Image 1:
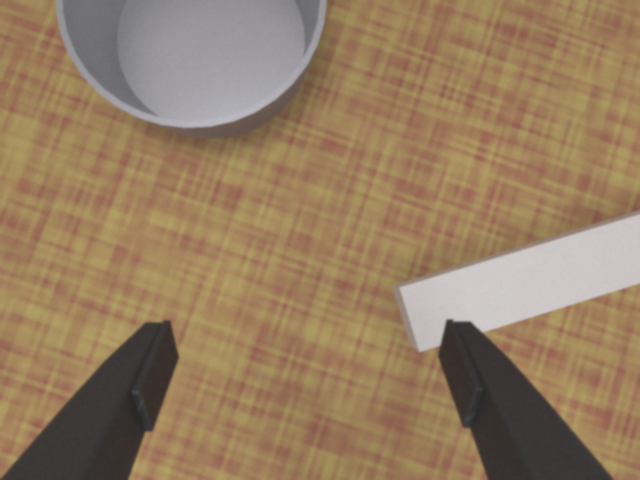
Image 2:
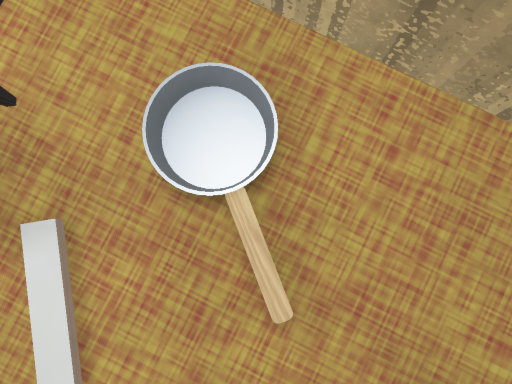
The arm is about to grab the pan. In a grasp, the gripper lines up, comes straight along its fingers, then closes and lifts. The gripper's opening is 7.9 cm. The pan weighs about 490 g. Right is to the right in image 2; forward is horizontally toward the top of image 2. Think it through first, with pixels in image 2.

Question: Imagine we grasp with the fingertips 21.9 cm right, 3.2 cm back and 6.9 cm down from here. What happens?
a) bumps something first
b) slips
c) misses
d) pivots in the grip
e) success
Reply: Open fingertips: [252, 236] and [262, 157]
Their height above the table: 6.0 cm
Way in: clear.
Between the pads: nothing. They close 1.2 cm short of it.
Answer: c
